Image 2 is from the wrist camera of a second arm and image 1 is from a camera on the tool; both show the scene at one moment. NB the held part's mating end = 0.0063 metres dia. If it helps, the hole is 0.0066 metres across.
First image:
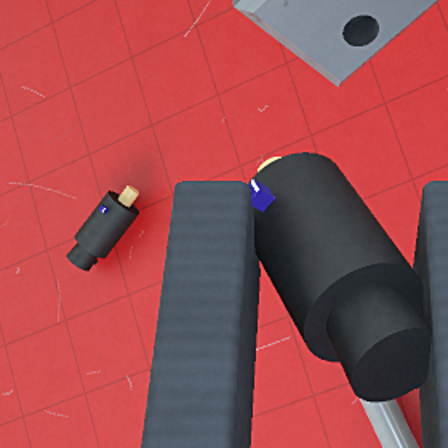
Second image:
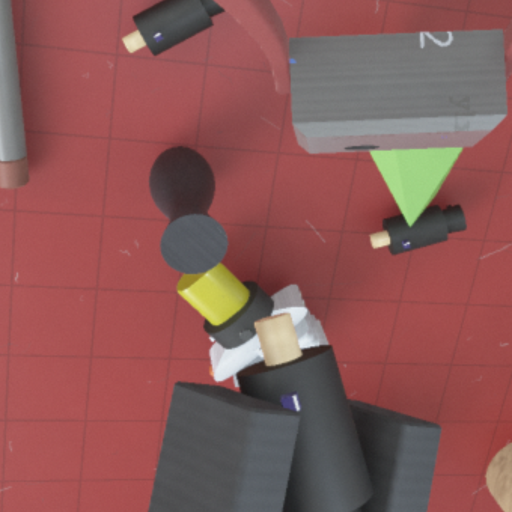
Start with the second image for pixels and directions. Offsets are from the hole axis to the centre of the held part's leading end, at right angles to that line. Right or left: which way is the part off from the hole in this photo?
It's off to the left.

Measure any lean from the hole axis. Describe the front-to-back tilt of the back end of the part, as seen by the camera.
Leaning away from the camera

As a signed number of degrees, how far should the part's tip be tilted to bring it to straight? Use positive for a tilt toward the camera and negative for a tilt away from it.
-3°

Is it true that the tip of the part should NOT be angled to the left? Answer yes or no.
yes

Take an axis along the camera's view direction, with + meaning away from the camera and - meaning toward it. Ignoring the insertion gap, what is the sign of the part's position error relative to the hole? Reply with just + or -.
-

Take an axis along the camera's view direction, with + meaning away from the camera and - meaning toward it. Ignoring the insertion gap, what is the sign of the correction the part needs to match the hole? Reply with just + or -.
+

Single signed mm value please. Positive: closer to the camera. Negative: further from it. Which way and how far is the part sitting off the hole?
11.2
